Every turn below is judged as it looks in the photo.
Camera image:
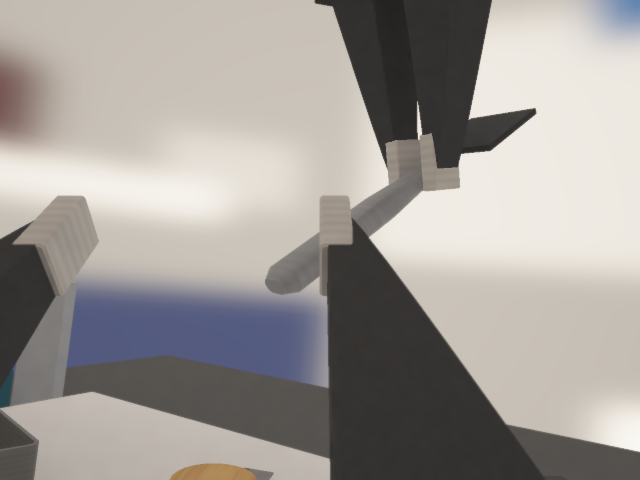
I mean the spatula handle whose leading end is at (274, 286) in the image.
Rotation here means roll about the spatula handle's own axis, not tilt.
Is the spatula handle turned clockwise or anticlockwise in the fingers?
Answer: clockwise
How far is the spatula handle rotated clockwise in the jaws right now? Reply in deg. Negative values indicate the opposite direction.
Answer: +4.3
